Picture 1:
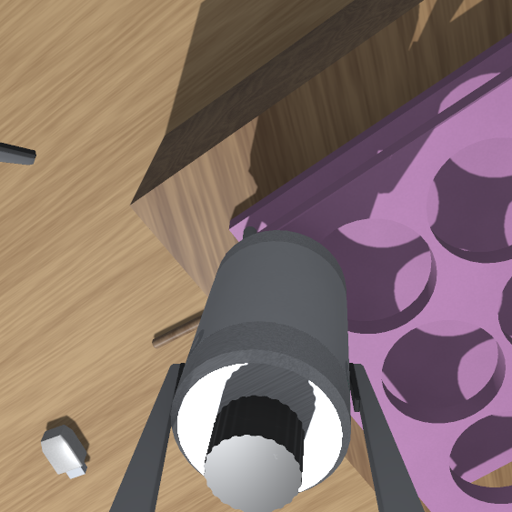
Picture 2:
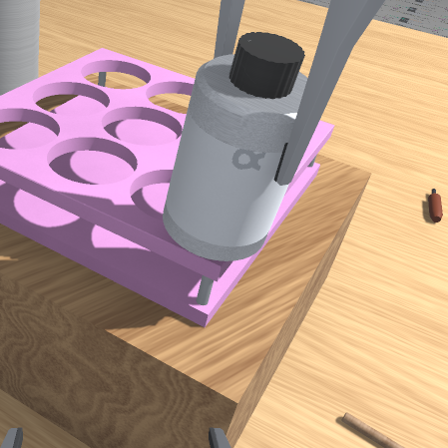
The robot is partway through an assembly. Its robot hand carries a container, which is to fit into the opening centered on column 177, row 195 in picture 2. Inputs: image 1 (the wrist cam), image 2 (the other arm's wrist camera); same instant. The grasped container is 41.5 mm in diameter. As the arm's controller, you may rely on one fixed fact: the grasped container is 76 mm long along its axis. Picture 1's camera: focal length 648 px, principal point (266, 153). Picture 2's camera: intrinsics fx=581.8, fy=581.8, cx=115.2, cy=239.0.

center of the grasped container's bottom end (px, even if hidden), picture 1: (280, 286)
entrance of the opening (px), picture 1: (371, 278)
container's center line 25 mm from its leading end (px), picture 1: (273, 331)
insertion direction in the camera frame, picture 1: [0.00, -0.32, 0.95]
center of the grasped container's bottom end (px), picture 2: (212, 226)
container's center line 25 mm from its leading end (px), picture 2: (229, 177)
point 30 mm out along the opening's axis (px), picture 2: (189, 134)
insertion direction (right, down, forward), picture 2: [-0.09, 0.78, 0.62]
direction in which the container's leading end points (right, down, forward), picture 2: [-0.12, 0.71, 0.69]
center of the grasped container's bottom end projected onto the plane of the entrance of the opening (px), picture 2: (210, 236)
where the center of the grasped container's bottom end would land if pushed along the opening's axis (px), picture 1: (280, 279)
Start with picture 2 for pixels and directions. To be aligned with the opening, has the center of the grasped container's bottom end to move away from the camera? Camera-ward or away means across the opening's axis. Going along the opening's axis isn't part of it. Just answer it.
yes
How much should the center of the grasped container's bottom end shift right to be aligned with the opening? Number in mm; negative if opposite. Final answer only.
-17.0
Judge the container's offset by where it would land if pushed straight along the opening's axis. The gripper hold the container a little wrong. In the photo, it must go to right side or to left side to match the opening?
Left side
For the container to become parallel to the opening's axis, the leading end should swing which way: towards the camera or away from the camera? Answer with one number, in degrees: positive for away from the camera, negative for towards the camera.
-4.7
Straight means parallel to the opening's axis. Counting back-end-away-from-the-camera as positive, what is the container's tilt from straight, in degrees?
-4.7 degrees
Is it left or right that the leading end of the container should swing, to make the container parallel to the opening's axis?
right
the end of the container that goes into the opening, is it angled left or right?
left
